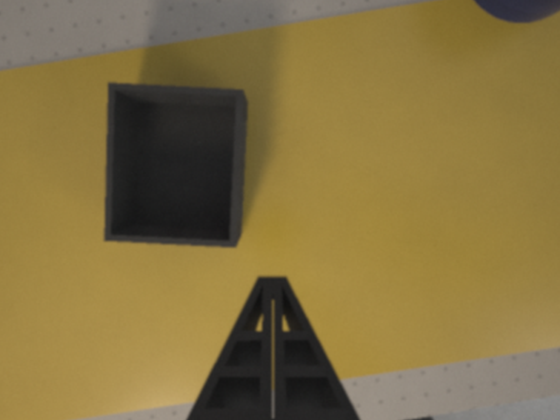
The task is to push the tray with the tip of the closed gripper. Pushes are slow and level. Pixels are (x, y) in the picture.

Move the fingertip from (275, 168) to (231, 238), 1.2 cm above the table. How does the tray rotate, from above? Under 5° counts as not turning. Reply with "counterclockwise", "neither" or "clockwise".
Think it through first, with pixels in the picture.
In the picture, it goes mostly down.
The center of mass is at (183, 166).
The push's line passes right of the center of mass.
Pushing down, right of the center of mass, turns it clockwise.
Answer: clockwise
